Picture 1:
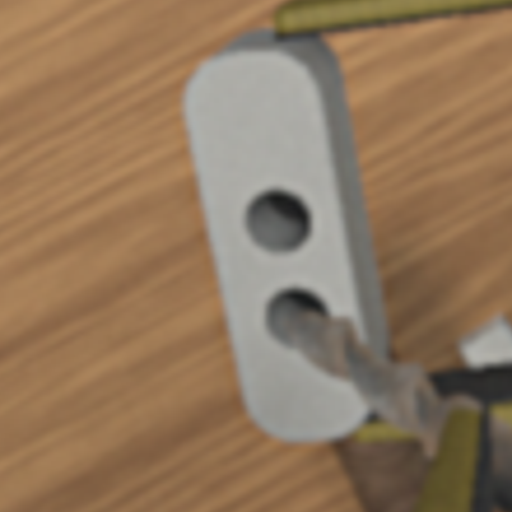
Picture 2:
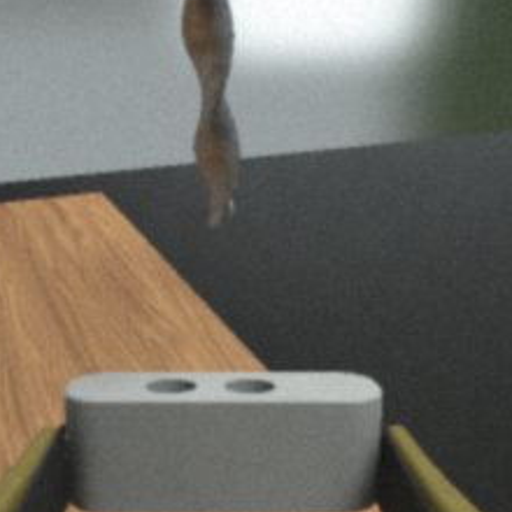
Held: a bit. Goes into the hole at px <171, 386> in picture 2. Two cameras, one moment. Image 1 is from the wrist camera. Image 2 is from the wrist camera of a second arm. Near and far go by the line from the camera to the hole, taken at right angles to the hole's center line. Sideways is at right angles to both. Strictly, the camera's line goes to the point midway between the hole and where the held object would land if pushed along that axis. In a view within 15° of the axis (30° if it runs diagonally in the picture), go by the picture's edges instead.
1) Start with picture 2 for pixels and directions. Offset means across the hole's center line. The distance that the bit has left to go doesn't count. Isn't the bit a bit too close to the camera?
Yes

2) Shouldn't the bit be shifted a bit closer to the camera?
No

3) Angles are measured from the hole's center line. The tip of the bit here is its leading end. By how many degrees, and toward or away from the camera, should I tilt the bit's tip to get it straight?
31 degrees, toward the camera.

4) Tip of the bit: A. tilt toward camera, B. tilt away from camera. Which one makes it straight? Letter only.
A

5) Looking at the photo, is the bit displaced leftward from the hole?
No

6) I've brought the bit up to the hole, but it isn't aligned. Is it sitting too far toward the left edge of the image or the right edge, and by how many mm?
The right edge, 8.8 mm

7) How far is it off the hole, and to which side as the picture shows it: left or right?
8.8 mm to the right

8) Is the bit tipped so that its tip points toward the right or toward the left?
Its tip points toward the right.
